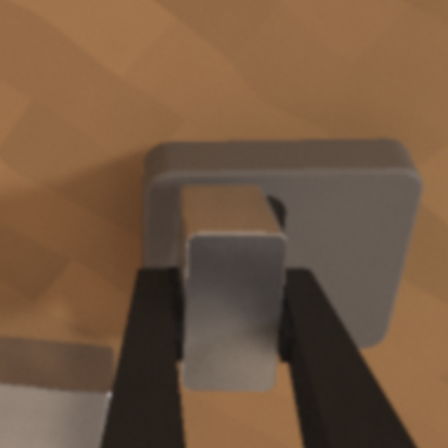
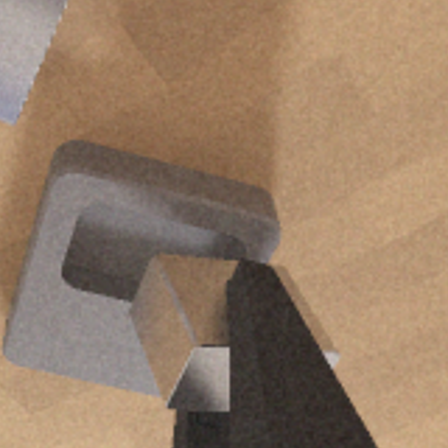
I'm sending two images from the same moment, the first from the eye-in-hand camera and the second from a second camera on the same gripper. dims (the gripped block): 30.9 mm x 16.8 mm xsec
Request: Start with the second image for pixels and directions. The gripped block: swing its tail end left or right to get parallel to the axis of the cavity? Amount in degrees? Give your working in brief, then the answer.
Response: Leading end at x=207, y=290
10 mm back along its center line: x=224, y=324
If it were straight, that would be at x=212, y=322
The difference has a component of 12.5 px right
At about 5.16 px/mm, that's 12.5 / 5.16 = 2.4 mm
Its tail end leans asin(2.4 / 10) = 14° that way, so its leading end points left
So: left, 14°
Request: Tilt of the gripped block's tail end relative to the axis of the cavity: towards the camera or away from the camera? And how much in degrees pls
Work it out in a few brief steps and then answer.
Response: Leading end at x=207, y=290
10 mm back along its center line: x=224, y=324
If it were straight, that would be at x=212, y=322
The difference has a component of 4.1 px away from the camera
At about 3.91 px/mm, that's 4.1 / 3.91 = 1.0 mm
Its tail end leans asin(1.0 / 10) = 6° that way, so its leading end points towards the camera
So: away, 6°
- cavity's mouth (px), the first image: x=226, y=266
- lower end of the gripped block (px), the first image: x=217, y=257
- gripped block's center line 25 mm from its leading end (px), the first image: x=232, y=313
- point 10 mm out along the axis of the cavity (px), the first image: x=230, y=296
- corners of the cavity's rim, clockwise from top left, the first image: x=175, y=196, x=288, y=195, x=271, y=328, x=170, y=329
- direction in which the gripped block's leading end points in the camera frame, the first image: [0.04, -0.39, 0.92]
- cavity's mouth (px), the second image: x=152, y=263
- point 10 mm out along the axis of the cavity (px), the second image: x=154, y=292
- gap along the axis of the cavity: 10.1 mm
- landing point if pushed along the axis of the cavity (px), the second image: x=203, y=262
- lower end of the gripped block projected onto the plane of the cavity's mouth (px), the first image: x=212, y=228
